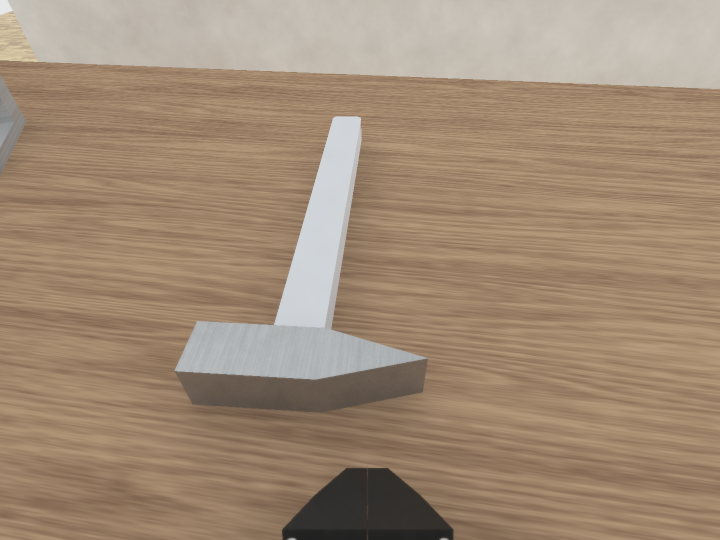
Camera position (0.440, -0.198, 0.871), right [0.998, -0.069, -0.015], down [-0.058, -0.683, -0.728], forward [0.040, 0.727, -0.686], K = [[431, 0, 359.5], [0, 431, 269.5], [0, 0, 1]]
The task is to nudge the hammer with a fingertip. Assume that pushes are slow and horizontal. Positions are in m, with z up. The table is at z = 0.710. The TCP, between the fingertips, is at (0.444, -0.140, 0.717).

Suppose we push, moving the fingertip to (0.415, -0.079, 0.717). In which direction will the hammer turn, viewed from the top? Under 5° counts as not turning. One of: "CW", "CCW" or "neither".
neither
